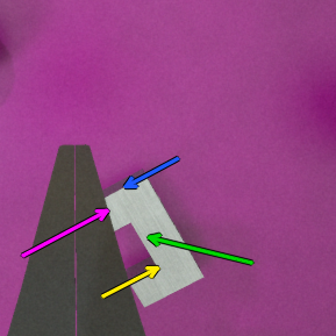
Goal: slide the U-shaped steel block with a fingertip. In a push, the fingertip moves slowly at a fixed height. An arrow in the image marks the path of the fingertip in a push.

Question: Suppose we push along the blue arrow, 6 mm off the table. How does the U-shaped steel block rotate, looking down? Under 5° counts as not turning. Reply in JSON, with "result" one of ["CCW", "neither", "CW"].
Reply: {"result": "CCW"}
